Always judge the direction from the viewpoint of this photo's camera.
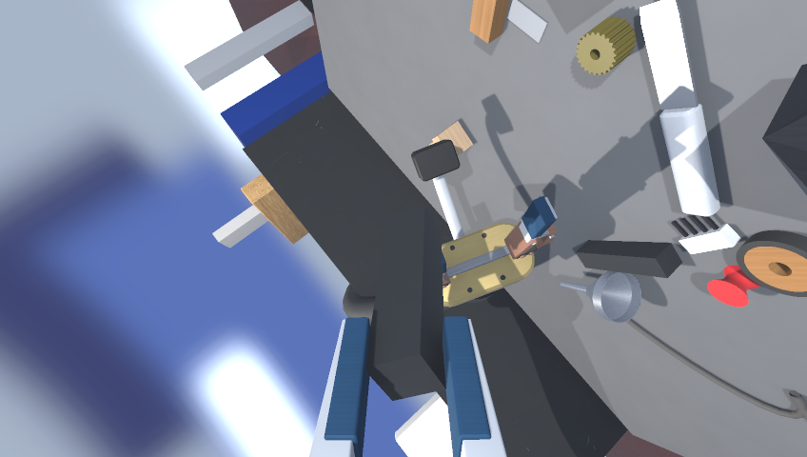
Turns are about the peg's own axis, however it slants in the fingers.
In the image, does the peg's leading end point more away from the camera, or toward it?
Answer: away

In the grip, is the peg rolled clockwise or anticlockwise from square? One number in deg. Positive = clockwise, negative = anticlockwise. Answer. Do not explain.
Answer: -26

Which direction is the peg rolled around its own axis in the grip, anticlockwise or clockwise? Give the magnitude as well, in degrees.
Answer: anticlockwise, 26°
